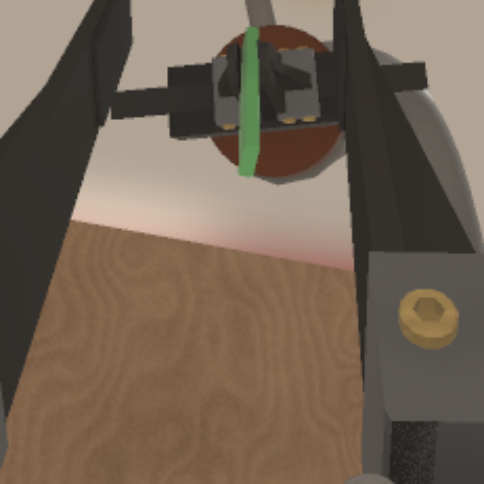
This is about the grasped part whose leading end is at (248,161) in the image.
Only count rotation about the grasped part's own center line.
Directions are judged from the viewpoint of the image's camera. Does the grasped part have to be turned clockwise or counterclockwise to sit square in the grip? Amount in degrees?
counterclockwise, 17.7°
